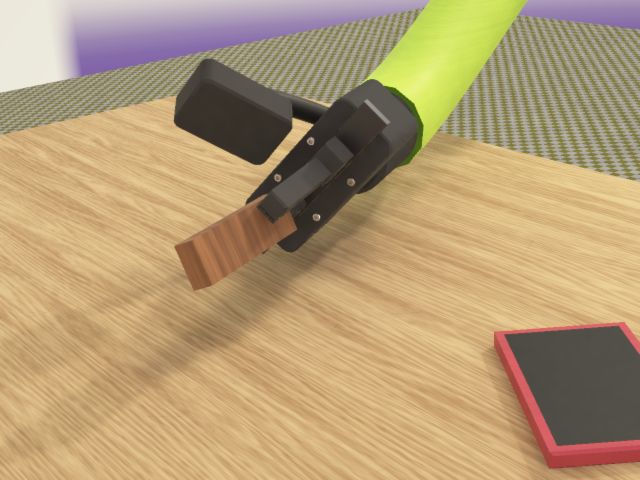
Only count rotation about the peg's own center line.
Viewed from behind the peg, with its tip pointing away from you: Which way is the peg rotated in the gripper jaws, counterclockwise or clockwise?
counterclockwise
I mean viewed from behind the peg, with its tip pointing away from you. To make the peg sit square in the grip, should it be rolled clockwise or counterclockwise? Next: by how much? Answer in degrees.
23° clockwise
